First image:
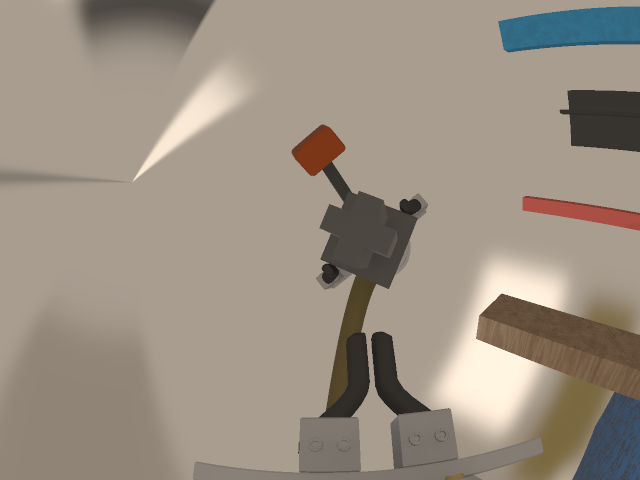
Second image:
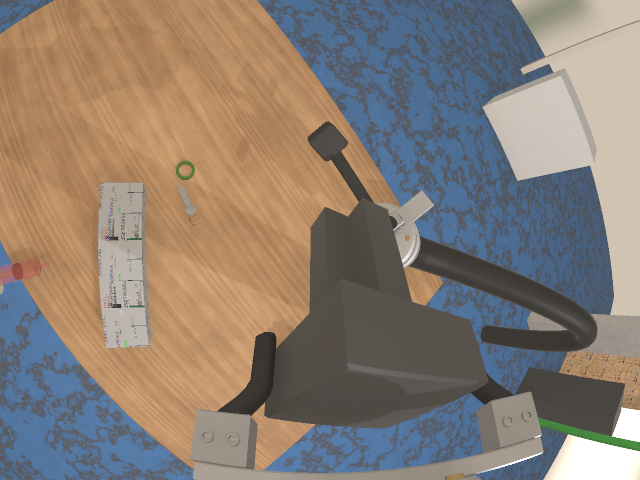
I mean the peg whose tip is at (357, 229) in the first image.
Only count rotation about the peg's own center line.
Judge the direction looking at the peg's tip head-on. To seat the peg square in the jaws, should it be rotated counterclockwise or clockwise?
clockwise
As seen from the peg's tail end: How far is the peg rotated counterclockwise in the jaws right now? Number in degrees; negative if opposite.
-28
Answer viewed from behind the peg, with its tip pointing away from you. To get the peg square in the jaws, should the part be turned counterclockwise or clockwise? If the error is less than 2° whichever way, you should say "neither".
counterclockwise
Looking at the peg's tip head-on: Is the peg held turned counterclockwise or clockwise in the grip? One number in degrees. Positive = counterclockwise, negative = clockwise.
28
